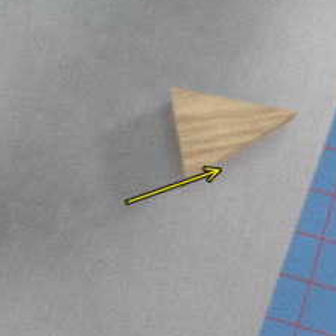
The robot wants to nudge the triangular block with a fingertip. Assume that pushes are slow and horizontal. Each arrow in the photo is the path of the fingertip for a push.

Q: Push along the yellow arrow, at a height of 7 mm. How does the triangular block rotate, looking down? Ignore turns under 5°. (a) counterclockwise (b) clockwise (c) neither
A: a
